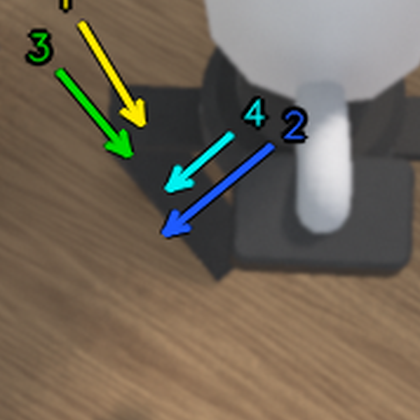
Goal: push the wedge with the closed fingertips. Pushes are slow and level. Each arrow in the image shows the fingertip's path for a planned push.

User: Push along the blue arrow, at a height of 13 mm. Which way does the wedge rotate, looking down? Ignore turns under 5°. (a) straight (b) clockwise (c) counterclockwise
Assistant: b
